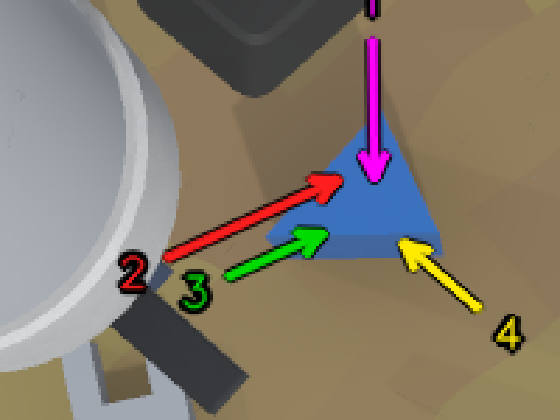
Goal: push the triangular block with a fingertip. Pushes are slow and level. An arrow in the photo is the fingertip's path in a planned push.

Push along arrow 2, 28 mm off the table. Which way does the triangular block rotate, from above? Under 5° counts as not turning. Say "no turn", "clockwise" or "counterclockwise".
no turn
